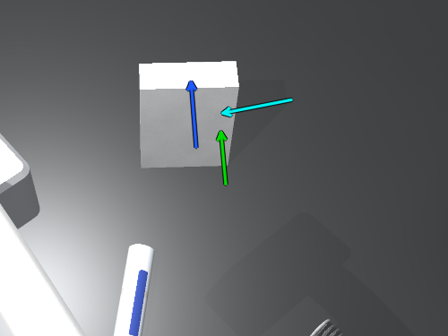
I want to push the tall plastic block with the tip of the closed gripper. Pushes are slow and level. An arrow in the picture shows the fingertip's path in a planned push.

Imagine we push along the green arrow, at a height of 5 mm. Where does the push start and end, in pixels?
From (225, 184) to (221, 132)

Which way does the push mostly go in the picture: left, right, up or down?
up

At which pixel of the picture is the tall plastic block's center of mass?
(185, 117)

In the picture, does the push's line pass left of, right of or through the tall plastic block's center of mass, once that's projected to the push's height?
Right of it

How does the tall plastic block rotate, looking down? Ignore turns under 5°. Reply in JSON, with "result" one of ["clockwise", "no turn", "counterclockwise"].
{"result": "counterclockwise"}
